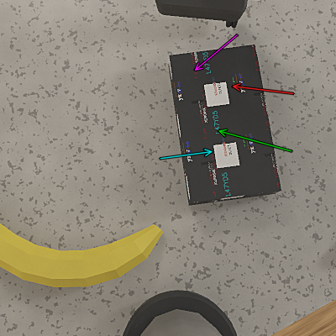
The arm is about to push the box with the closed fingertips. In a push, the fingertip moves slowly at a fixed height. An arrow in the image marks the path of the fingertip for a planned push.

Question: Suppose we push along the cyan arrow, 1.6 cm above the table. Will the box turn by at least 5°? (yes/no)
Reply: yes
